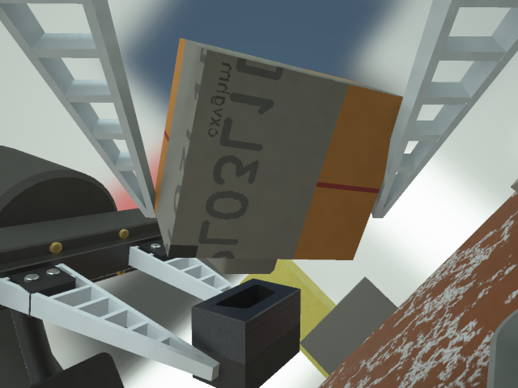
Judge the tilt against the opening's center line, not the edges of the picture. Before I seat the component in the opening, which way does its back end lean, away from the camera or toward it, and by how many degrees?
Toward the camera, by 15 degrees.

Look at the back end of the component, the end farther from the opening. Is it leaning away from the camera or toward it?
Toward it

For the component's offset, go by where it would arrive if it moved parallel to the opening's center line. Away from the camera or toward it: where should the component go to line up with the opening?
Away from it

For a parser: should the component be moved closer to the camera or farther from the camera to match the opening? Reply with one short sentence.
It should be moved farther from the camera.

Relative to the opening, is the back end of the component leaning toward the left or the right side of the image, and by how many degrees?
Toward the right side, 13 degrees

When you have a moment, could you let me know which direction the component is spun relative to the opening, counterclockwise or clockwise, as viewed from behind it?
Clockwise

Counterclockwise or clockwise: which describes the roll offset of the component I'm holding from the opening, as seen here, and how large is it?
Clockwise, 33°.

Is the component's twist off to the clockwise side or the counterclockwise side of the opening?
clockwise

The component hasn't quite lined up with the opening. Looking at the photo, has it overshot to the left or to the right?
It has overshot to the left.

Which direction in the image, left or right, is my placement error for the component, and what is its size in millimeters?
Left, 2.2 mm
